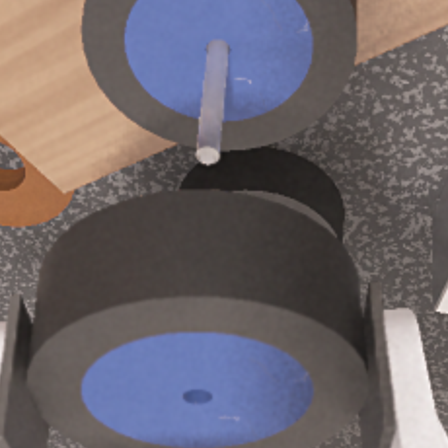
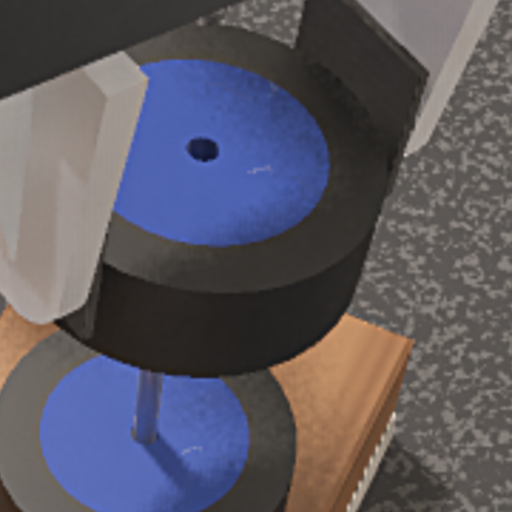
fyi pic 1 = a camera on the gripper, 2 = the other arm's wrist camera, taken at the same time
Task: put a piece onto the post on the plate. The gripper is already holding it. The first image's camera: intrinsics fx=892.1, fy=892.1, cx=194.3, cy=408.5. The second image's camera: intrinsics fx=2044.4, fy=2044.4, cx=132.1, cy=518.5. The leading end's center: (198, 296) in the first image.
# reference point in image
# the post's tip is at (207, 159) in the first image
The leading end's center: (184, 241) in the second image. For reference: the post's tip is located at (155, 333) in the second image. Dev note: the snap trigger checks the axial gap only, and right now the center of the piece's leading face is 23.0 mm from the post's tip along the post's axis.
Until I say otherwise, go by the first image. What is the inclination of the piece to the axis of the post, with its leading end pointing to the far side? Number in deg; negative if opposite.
1

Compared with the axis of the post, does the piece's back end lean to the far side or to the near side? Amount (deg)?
Near side, 1 degree

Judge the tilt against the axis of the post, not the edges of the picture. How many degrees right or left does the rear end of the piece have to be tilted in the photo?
4° left.

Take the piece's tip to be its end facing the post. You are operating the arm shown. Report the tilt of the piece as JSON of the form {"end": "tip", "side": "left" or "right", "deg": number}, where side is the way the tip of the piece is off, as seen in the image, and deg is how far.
{"end": "tip", "side": "left", "deg": 4}

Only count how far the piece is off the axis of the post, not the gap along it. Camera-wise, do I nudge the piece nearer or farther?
nearer

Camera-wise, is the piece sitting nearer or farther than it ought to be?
farther
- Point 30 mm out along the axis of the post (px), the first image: (190, 322)
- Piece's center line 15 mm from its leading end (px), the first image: (197, 386)
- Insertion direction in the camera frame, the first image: [0.08, -0.88, 0.48]
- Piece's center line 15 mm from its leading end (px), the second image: (201, 159)
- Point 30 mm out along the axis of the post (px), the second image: (171, 189)
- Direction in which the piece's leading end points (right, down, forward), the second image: [-0.11, 0.56, 0.82]
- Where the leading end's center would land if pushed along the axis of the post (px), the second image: (171, 349)
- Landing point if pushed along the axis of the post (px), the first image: (209, 175)

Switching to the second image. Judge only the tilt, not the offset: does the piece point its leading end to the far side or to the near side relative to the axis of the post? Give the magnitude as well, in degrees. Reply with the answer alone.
Near side, 3 degrees

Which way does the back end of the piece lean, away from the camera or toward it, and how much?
Away from the camera, 3 degrees.
